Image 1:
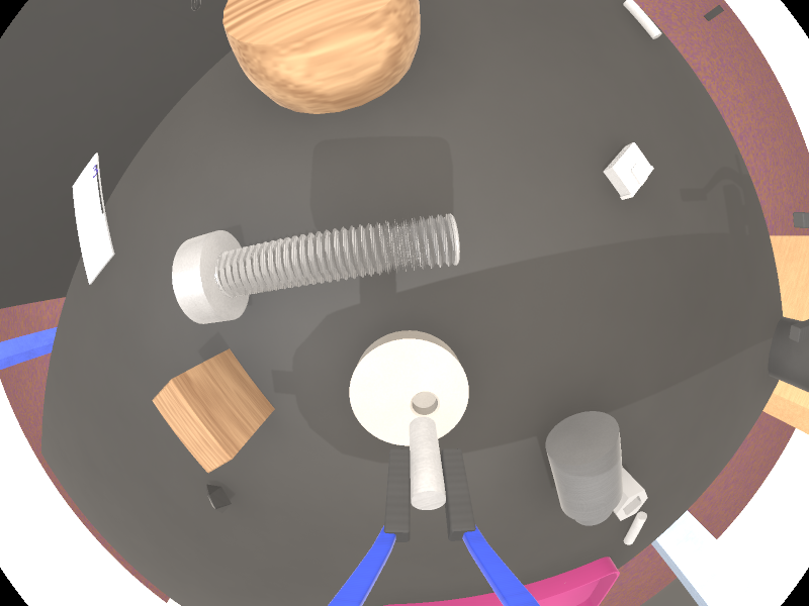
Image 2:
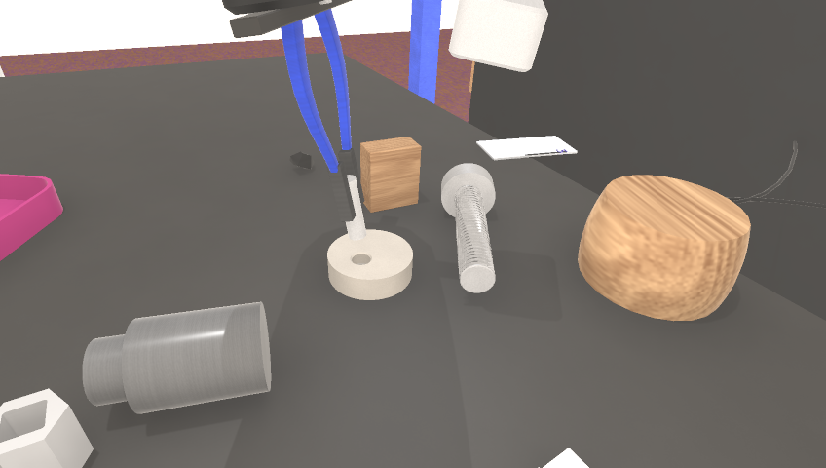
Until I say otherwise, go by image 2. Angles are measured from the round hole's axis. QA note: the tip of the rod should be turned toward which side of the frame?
Left
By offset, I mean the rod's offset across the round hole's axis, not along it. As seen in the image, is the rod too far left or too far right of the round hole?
Too far left
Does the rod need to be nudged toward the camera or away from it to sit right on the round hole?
Toward it
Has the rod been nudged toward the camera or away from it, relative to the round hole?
Away from it
